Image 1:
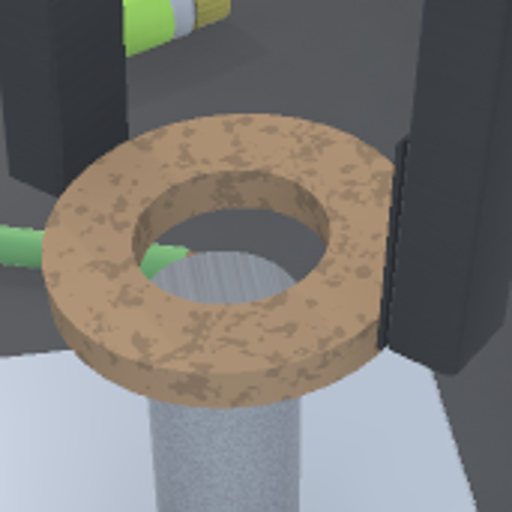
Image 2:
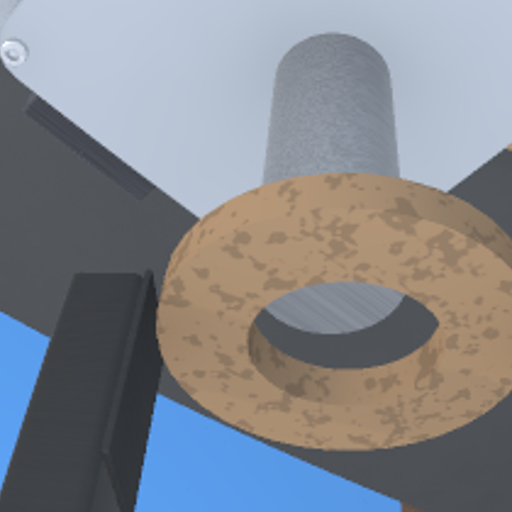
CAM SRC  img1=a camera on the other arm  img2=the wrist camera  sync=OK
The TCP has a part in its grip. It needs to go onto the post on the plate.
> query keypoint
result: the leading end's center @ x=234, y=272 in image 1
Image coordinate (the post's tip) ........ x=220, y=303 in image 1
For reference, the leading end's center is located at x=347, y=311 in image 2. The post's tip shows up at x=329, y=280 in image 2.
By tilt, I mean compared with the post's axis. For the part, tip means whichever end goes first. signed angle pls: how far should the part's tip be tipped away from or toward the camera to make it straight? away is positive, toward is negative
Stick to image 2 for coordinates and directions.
+3.9°

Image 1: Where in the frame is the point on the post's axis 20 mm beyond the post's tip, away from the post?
x=216, y=184

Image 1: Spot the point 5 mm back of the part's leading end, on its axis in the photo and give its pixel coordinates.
x=231, y=243

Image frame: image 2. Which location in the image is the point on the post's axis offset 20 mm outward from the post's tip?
x=327, y=387

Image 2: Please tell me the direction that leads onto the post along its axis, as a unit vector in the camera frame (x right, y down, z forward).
[0.02, -0.52, 0.85]

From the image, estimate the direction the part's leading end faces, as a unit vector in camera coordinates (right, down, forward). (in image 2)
[0.04, -0.58, 0.82]

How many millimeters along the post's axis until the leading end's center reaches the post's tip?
7 mm

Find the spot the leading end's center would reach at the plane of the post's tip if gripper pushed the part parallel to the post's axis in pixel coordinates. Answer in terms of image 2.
x=346, y=279

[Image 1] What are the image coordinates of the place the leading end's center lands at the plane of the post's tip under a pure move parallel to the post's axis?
x=235, y=309

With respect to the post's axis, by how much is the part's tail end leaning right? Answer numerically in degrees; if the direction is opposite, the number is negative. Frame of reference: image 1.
-3.1
